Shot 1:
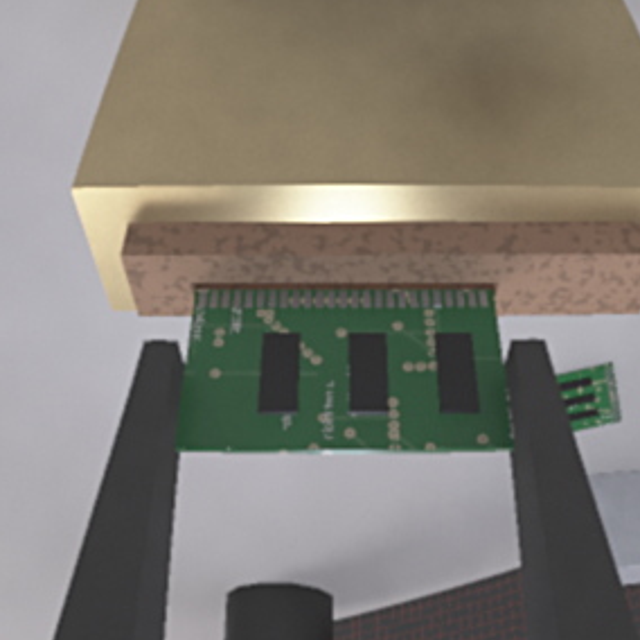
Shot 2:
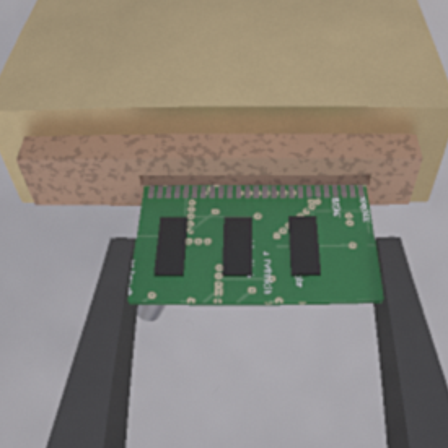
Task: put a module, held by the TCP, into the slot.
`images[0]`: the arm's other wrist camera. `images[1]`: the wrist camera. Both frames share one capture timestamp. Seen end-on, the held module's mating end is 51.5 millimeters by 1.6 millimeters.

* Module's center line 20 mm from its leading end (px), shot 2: (255, 259)
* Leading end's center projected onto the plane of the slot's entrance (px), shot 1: (344, 287)
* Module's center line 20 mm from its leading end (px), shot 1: (344, 390)
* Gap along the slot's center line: 1.0 mm
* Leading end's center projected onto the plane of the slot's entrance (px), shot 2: (255, 183)
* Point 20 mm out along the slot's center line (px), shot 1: (344, 388)
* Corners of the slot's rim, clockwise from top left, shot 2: (139, 176), (370, 175), (368, 185), (141, 186)
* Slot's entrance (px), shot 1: (344, 290)

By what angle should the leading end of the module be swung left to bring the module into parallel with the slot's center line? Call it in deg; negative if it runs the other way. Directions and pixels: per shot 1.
0
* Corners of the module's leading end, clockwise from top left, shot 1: (199, 288), (489, 288), (488, 294), (200, 294)
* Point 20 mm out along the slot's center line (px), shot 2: (255, 252)

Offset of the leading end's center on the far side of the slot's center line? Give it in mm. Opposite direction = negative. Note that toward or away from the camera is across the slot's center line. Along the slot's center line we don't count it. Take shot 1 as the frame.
-0.9

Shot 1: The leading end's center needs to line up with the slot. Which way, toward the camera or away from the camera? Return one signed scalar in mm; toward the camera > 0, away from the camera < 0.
-0.9
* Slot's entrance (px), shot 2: (255, 180)
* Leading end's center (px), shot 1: (344, 291)
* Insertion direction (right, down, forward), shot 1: [-0.01, -0.76, 0.65]
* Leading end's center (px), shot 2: (255, 186)

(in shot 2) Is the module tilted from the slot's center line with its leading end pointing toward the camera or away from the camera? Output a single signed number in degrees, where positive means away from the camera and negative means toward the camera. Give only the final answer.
0
